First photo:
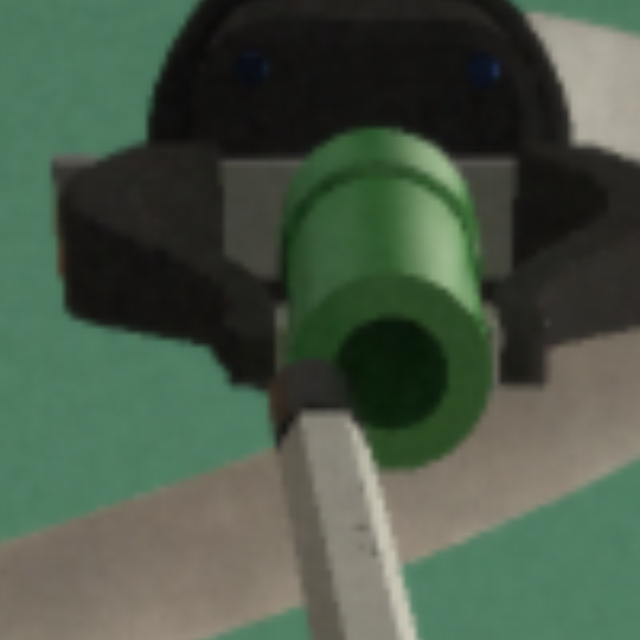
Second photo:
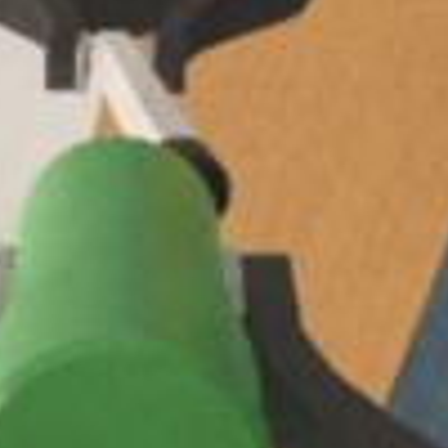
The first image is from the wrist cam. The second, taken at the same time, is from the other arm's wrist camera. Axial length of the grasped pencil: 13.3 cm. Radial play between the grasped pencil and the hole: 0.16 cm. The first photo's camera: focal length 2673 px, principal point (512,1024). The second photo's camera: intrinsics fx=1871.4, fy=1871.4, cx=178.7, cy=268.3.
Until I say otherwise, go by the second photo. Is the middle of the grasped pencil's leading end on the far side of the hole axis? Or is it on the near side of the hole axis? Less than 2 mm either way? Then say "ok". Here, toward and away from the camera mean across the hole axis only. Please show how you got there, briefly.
The second photo: leading end at (193,194), hole at (119,230)
The first photo: leading end at (311,396), hole at (390,374)
Let g be the gap along the axis, d the offset away from the second photo's camera, and s the offset to the right in the second photo
s ≈ 8.6 mm
In the second photo it looks 4.3 mm out along the axis: 0.32 g - 0.94 d + 0.06 s = 4.3
In the first photo it looks 1.6 mm out along the axis: 0.29 g + 0.94 d - 0.14 s = 1.6
Solving: g = 10.8 mm, d = -0.3 mm
Final answer: ok
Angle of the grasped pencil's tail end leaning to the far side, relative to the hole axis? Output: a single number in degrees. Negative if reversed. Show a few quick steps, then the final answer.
Leading end at (193,194)
50 mm back along its center line: (150,121)
If it were straight, that would be at (180,86)
The difference has a component of 32.4 px to the far side
At about 6.86 px/mm, that's 32.4 / 6.86 = 4.7 mm
Its tail end leans asin(4.7 / 50) = 5° that way, so its leading end points to the near side
Final answer: 5
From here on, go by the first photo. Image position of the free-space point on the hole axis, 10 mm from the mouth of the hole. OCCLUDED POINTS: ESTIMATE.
(393,403)
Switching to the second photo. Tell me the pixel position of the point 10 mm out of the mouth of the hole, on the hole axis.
(119,202)
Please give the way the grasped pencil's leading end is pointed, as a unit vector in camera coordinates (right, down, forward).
[0.11, 0.25, -0.96]
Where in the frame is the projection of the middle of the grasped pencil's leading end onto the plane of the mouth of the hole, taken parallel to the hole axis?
(196,223)
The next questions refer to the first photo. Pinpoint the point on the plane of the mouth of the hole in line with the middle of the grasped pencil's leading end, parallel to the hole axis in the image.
(311,366)
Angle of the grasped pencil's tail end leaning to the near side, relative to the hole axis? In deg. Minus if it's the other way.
-6
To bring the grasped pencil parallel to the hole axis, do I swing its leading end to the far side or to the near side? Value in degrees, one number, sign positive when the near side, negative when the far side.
-6
